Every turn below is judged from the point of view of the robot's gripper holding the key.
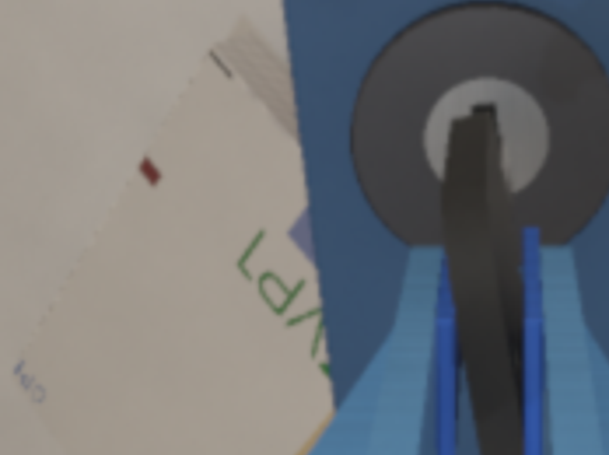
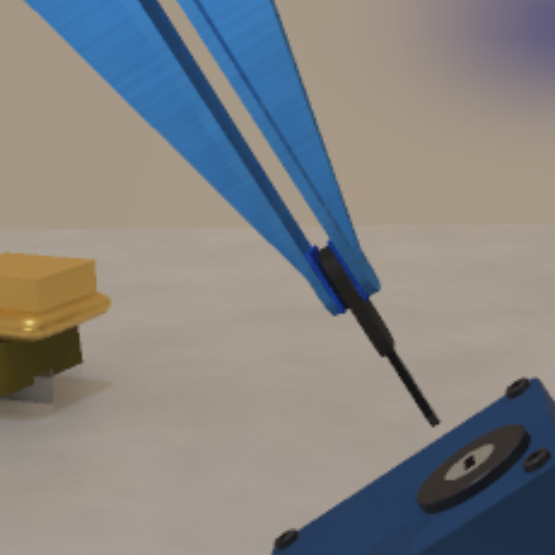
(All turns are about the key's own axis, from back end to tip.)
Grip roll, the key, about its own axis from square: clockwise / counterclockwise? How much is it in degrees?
9.3 degrees counterclockwise
